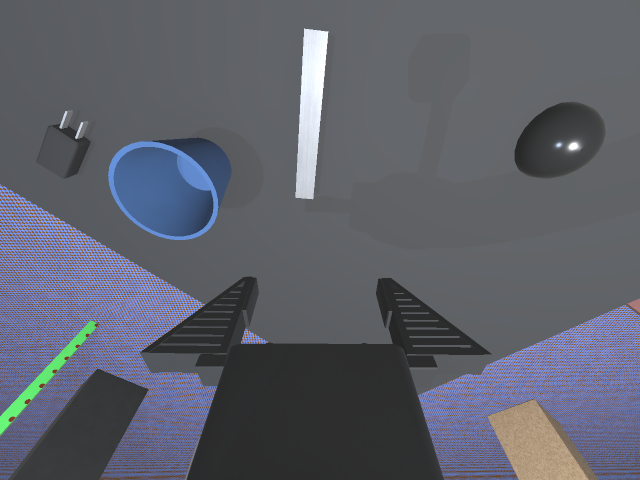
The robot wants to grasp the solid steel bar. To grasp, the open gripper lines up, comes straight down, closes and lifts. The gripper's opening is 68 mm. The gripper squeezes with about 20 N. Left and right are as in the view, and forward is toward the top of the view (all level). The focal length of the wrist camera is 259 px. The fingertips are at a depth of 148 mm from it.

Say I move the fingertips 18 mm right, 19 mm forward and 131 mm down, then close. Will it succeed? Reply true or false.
false
